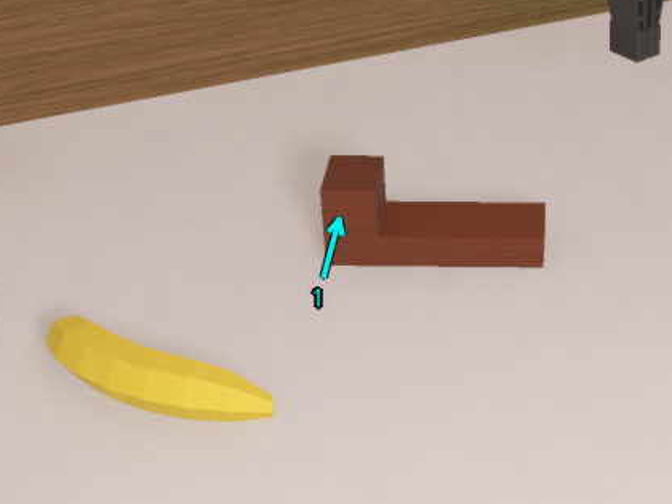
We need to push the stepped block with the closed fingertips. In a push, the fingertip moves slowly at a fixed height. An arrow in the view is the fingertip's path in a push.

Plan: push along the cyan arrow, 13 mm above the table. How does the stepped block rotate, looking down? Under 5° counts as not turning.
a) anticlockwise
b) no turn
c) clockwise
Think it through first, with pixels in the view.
The push goes from (323, 276) to (339, 219).
In the view, it goes mostly up.
The center of mass is at (414, 223).
The push's line passes left of the center of mass.
Pushing up, left of the center of mass, turns it clockwise.
Answer: c
